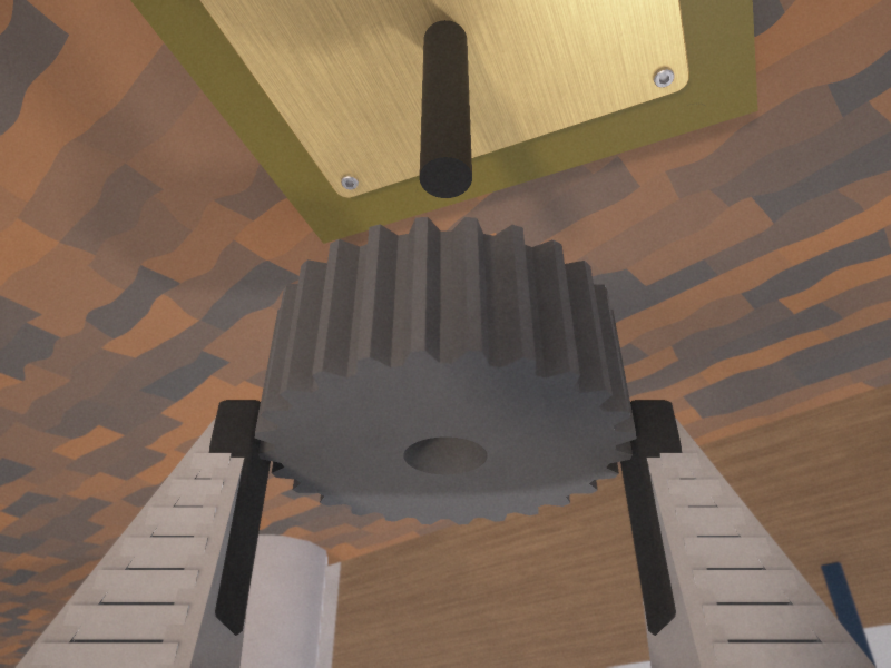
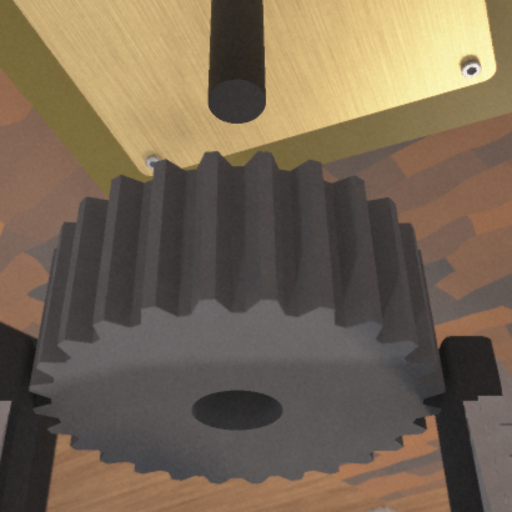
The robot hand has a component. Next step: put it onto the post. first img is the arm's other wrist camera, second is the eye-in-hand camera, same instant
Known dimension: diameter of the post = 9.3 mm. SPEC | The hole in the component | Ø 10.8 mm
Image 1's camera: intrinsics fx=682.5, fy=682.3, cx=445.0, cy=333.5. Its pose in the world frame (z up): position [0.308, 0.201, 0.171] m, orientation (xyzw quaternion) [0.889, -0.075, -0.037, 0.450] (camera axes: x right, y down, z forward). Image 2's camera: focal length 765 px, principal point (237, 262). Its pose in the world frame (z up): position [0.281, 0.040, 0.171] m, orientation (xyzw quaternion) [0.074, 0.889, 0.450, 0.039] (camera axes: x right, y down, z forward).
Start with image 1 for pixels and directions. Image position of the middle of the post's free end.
(445, 178)
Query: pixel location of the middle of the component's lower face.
(445, 336)
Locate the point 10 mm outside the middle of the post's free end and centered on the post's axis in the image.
(445, 218)
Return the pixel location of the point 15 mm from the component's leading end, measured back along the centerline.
(445, 428)
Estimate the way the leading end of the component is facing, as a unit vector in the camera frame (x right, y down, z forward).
[0.00, -0.81, 0.59]
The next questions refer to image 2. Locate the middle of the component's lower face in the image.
(237, 278)
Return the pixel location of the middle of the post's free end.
(236, 102)
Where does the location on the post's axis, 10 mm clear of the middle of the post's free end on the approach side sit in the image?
(236, 147)
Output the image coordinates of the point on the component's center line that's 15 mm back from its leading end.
(237, 380)
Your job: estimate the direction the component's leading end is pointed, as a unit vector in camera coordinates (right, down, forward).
[0.00, -0.81, 0.59]
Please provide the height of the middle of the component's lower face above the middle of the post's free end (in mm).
34.3 mm
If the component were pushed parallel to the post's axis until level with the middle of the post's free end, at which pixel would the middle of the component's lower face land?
(237, 102)
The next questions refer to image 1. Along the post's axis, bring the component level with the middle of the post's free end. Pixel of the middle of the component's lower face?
(445, 178)
